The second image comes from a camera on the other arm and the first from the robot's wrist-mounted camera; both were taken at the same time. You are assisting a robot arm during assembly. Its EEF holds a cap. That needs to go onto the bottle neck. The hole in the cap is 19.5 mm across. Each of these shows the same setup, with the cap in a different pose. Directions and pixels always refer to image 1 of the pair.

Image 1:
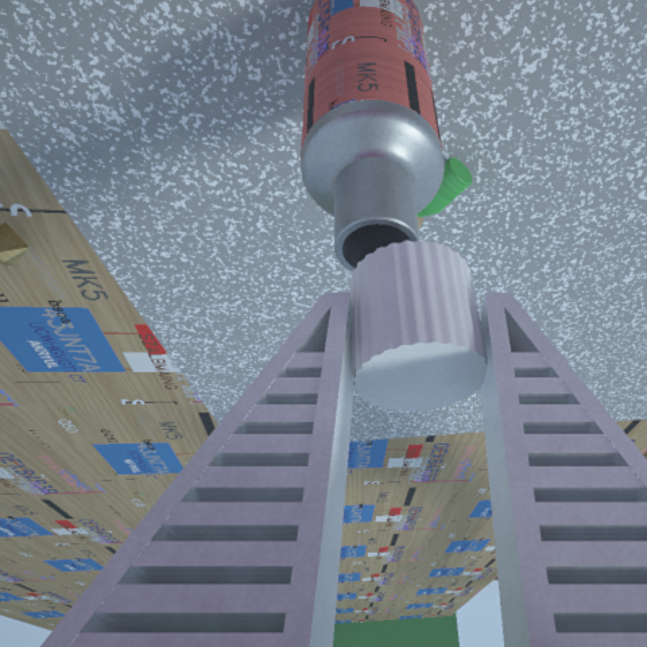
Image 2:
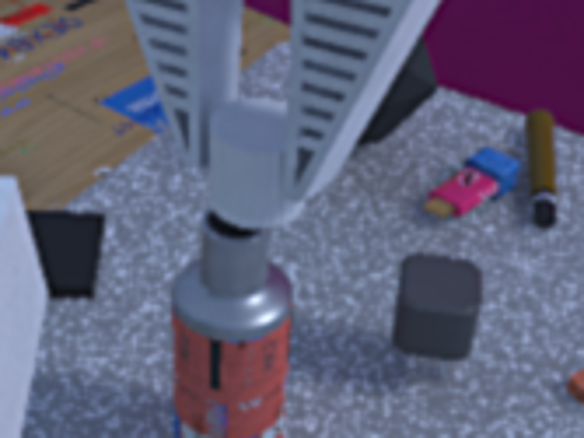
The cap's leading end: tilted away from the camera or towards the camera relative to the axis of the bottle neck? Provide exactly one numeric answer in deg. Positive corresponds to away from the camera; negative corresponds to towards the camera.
0
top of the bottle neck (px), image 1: (377, 250)
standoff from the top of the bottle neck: 9.5 mm

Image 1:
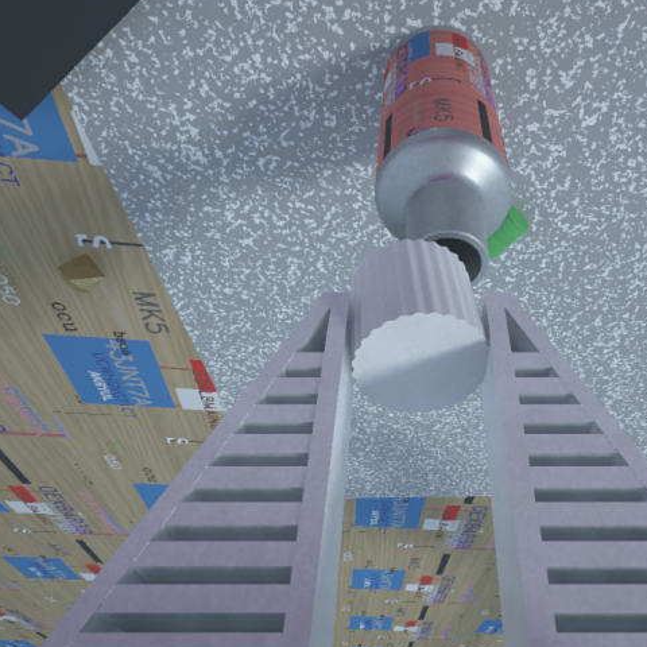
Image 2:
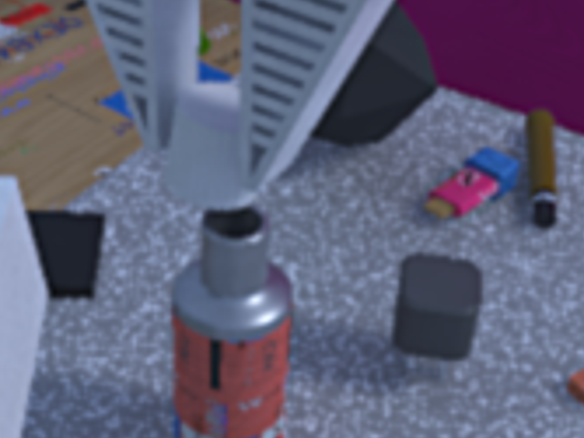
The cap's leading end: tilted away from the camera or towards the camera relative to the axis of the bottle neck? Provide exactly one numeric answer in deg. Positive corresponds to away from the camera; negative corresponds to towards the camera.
7
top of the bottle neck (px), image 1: (447, 265)
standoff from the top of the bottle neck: 8.4 mm

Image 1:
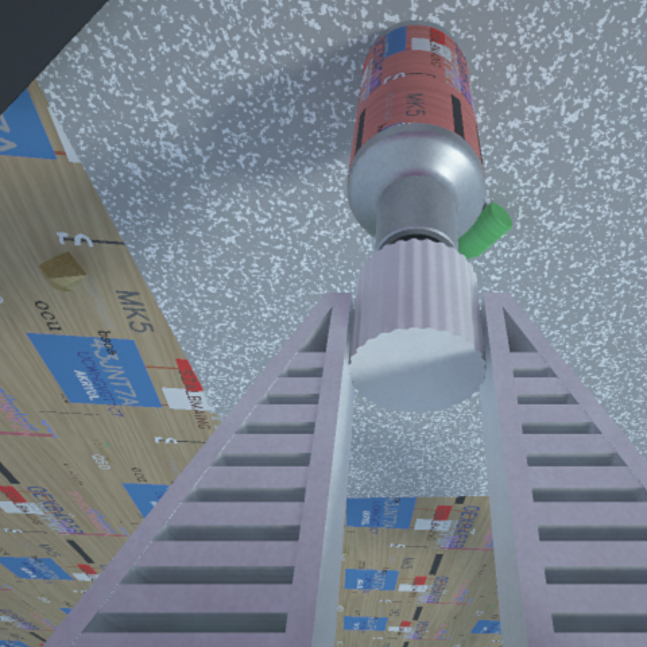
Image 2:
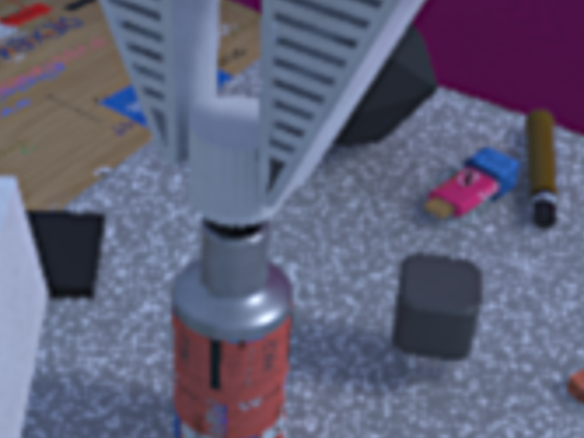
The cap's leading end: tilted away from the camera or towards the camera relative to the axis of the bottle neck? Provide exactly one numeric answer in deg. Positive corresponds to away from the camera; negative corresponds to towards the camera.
0
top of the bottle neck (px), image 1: (416, 262)
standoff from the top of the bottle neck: 7.7 mm

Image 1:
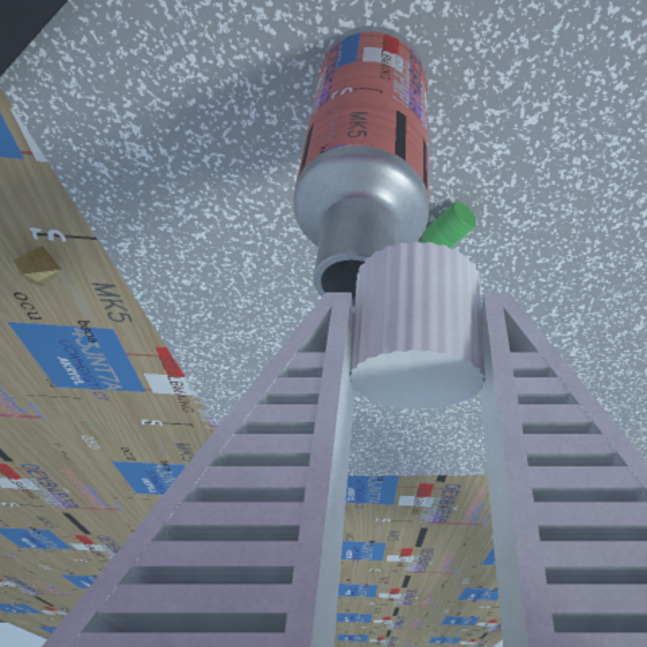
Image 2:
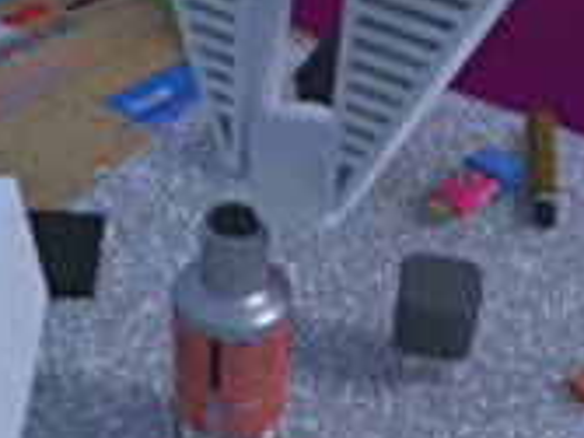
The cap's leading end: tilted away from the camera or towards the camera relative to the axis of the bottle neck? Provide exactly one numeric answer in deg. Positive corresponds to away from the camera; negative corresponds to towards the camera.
-8
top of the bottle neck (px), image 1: (354, 284)
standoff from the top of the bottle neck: 7.4 mm

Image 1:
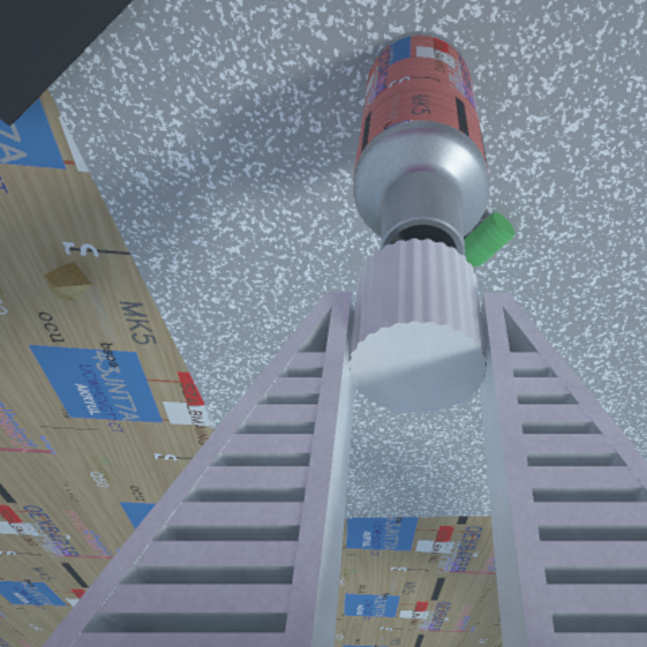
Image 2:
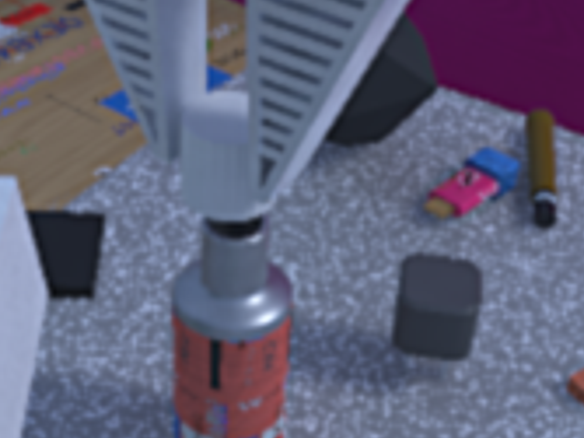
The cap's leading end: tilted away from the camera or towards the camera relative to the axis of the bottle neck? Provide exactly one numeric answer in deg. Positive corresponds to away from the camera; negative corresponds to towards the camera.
0
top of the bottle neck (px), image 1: (422, 254)
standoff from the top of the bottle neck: 9.4 mm
